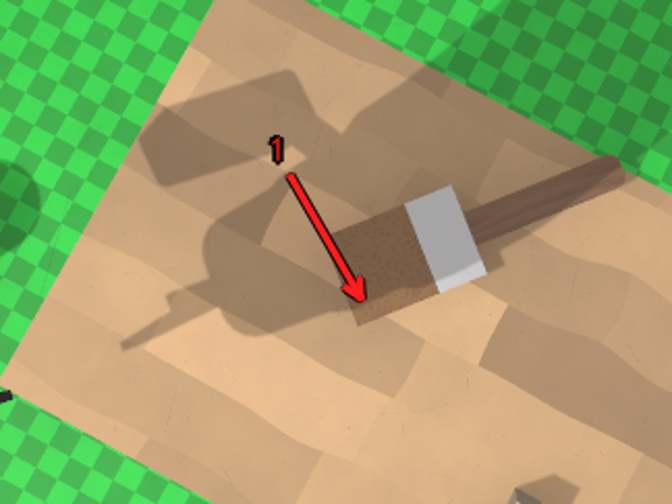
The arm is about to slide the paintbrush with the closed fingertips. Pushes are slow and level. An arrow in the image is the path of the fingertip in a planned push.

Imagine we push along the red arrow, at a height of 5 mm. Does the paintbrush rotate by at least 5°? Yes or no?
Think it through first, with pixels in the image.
The push goes from (290, 176) to (360, 297).
In the image, it goes mostly down.
The center of mass is at (456, 235).
The push's line passes left of the center of mass.
Pushing down, left of the center of mass, turns it counterclockwise.
Answer: Yes
